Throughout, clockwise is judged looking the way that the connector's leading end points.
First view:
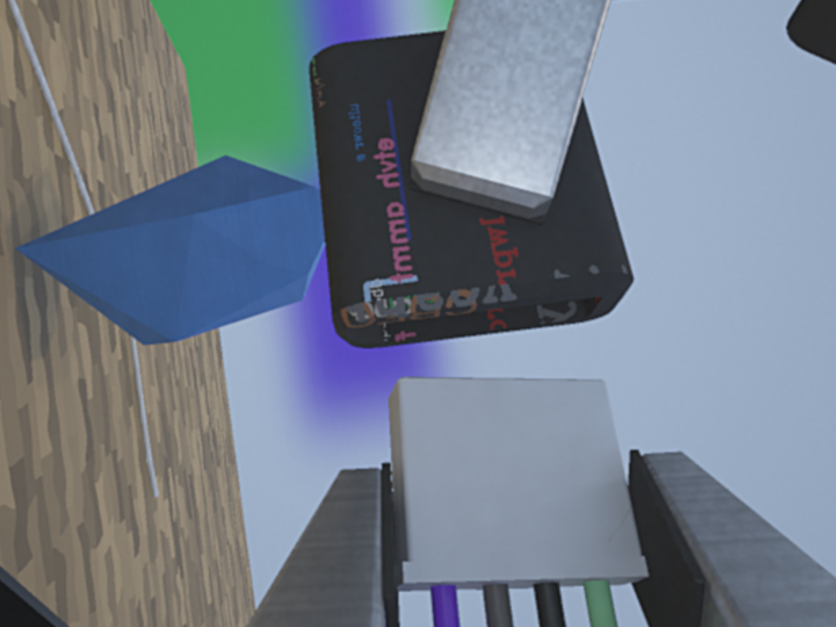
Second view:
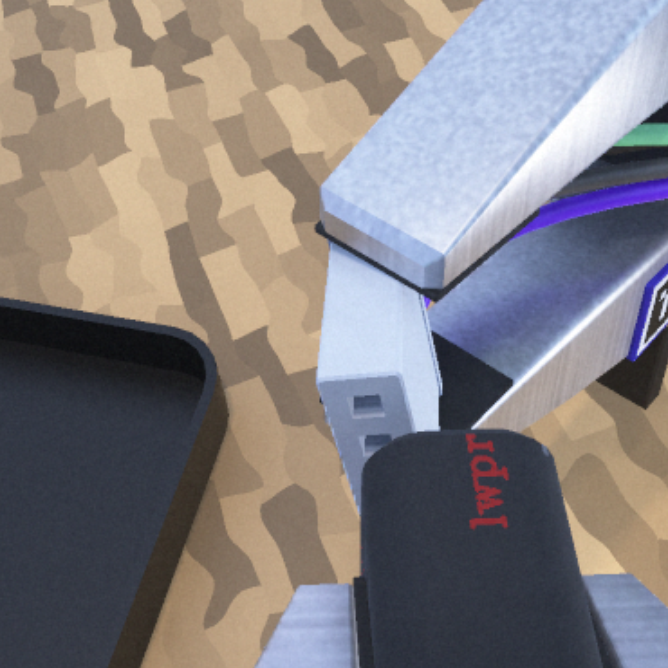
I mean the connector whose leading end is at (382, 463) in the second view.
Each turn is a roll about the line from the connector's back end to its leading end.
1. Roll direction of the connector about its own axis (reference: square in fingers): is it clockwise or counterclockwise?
clockwise
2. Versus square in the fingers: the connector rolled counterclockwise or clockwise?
clockwise
